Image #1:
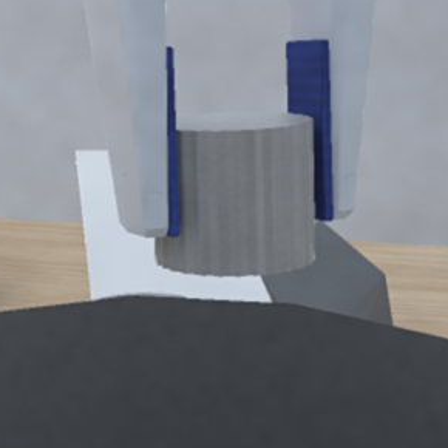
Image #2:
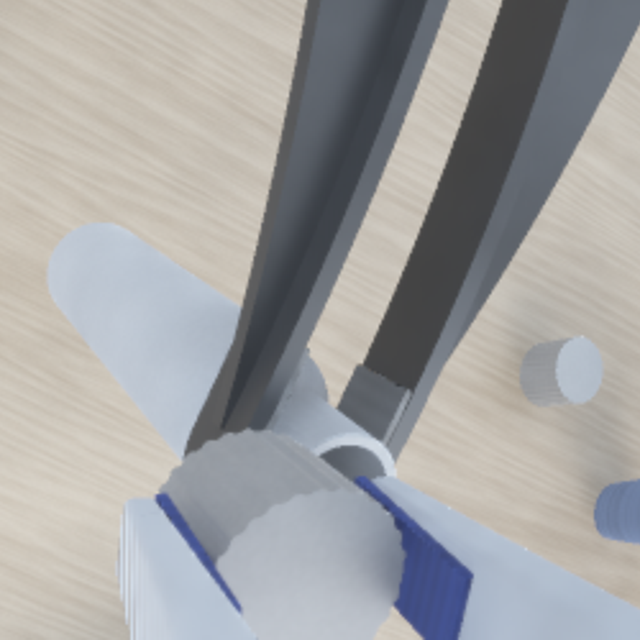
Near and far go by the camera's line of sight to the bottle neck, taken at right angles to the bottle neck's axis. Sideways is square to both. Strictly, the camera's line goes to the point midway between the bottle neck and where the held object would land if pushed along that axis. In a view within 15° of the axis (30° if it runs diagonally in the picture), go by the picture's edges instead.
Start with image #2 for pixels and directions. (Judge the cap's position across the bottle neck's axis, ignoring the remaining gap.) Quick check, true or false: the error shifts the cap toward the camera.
True
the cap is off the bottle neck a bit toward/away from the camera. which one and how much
toward, 9.6 mm
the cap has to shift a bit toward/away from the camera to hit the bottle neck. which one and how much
away, 9.6 mm
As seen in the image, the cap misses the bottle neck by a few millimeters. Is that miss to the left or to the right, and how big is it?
To the left, 9.1 mm
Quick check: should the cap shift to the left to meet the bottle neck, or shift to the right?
It should shift to the right.
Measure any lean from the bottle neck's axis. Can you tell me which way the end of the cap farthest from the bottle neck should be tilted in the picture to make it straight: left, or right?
Left
